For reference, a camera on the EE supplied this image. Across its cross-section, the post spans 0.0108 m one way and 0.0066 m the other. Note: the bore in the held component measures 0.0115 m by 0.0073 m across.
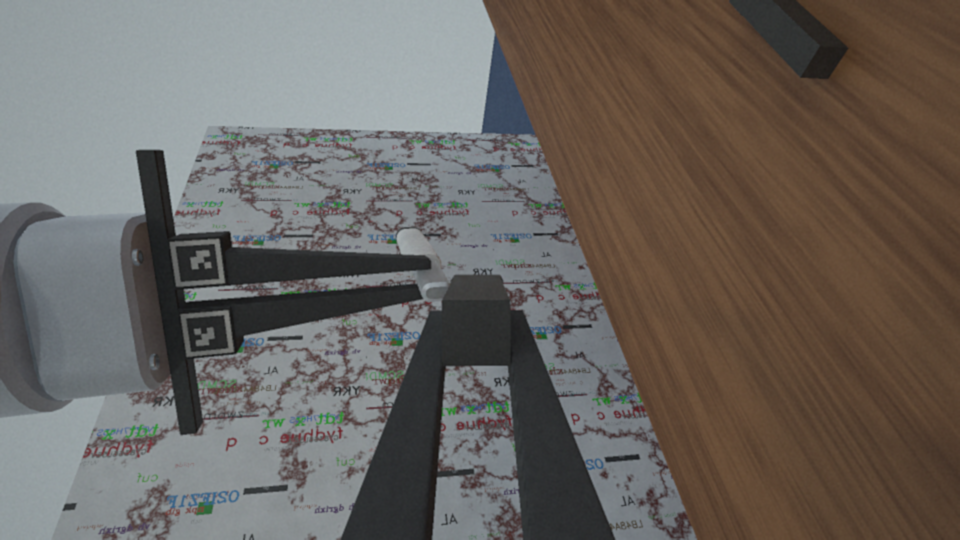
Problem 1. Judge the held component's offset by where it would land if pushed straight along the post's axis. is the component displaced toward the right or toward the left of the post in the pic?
toward the right

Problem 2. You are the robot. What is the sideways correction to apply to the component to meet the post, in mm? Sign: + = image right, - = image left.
-12.8 mm

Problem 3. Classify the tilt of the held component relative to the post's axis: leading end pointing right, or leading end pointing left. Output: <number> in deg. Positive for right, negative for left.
11

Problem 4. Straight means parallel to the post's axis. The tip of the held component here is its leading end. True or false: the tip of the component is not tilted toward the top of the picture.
True

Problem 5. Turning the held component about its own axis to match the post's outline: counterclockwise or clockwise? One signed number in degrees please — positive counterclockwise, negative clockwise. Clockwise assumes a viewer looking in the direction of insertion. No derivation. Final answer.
2

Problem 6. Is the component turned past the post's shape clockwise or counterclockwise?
clockwise

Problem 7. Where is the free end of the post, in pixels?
(438, 292)

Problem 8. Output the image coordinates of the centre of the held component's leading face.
(477, 292)

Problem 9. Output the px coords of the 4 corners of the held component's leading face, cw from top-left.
(452, 274), (501, 274), (501, 309), (453, 310)

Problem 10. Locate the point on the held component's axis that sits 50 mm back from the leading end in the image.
(476, 316)

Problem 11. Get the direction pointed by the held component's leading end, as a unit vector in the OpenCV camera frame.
[0.00, -0.07, 1.00]

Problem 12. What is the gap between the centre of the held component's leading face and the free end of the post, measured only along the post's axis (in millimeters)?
2.2 mm

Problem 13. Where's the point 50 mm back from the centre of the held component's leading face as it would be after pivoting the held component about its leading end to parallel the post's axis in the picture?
(515, 339)
